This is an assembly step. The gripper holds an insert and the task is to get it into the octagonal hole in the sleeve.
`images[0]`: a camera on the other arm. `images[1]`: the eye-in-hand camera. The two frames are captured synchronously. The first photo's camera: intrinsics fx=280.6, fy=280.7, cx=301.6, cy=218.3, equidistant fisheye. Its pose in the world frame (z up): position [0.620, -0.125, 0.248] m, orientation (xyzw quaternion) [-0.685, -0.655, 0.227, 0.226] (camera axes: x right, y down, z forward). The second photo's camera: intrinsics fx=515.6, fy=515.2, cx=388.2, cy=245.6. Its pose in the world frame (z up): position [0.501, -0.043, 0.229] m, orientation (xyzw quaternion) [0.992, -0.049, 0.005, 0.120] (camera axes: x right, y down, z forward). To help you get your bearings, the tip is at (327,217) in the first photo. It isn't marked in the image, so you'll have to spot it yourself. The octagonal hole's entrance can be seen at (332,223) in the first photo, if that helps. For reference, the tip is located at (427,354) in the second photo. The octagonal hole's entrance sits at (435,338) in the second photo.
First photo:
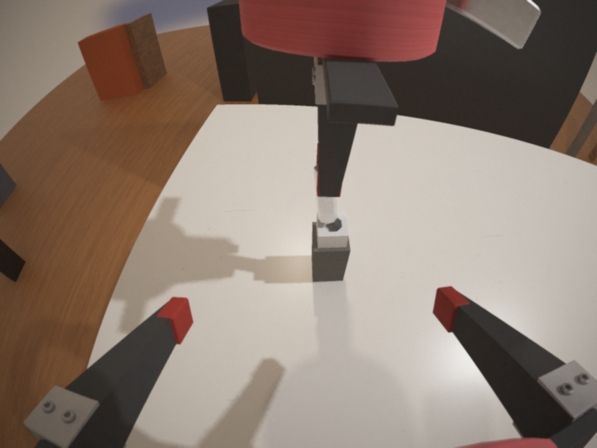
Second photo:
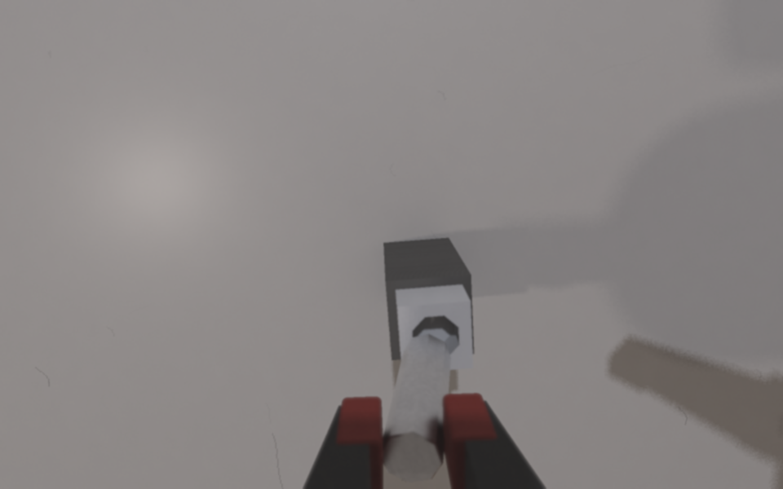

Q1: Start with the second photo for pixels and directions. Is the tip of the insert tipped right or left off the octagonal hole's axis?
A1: Right

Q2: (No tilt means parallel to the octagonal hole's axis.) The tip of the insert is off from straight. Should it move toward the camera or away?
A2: away

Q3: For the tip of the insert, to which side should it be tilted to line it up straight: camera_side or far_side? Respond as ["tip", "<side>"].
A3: ["tip", "far_side"]

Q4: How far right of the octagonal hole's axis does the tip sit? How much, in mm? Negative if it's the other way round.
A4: -3

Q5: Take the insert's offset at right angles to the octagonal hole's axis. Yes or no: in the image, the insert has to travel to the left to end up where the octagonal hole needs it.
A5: No

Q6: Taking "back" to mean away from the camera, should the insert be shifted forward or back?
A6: forward

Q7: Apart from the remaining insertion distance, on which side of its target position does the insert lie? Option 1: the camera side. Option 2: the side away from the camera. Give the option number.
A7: 2
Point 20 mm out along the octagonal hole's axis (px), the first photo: (334,204)
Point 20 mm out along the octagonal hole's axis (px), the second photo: (445,372)
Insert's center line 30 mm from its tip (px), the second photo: (415,427)
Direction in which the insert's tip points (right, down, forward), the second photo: [0.15, -0.33, 0.93]
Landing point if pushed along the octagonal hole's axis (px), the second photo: (426,349)
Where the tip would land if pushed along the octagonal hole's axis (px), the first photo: (327,220)

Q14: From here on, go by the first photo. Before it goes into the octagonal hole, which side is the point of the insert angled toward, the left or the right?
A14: It's angled toward the right.
